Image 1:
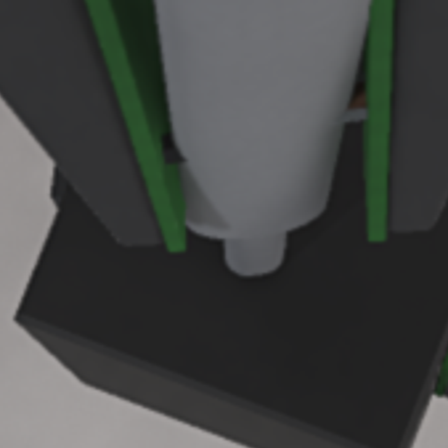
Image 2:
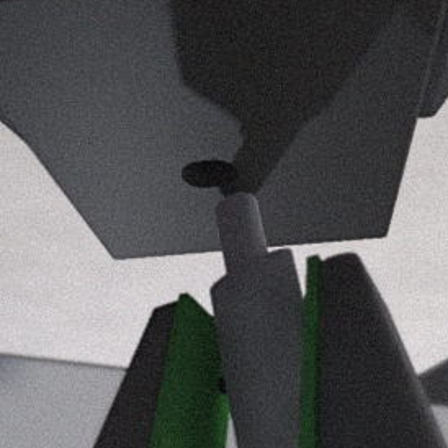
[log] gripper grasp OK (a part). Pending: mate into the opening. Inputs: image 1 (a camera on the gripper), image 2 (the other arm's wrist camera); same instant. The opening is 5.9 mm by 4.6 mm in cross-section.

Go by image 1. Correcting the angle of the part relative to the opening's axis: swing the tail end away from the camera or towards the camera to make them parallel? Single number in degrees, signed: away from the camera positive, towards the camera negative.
4

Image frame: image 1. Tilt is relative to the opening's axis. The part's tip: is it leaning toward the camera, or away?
away

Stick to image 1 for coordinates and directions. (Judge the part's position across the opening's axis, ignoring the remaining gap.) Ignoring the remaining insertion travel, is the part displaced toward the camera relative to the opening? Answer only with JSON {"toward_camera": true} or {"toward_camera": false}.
{"toward_camera": true}

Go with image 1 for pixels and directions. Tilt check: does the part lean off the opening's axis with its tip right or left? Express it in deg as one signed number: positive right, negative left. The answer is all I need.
-7

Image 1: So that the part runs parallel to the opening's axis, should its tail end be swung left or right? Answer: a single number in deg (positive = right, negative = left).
-7

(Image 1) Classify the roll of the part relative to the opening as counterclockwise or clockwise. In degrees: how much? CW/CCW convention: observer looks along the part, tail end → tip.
Counterclockwise, 33°

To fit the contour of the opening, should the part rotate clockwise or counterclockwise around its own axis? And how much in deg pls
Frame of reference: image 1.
Clockwise, 33°

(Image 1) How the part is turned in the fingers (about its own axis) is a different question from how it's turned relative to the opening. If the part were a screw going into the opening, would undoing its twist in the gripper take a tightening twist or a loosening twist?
It would take a tightening twist of 9 degrees.

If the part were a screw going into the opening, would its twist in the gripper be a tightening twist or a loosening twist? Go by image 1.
It would be a loosening twist of 9 degrees.

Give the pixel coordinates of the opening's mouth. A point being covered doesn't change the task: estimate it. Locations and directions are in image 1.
(251,206)

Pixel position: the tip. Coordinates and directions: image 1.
(254,253)

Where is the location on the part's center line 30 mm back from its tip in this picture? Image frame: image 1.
(265,31)

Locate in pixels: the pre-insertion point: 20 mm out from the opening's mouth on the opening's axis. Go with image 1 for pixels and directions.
(214,57)

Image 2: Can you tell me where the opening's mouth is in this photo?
(209,174)

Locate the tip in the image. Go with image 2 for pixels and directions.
(235,205)

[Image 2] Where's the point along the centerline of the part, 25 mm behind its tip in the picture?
(279,419)

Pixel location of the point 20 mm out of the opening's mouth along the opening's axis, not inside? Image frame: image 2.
(211,353)

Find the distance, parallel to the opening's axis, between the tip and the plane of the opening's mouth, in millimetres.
1.1 mm

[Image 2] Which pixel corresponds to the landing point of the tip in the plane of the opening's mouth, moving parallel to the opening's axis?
(235,196)

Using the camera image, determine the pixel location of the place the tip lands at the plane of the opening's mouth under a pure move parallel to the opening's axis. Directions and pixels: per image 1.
(255,259)

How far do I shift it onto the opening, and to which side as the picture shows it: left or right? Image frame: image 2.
2.8 mm to the left
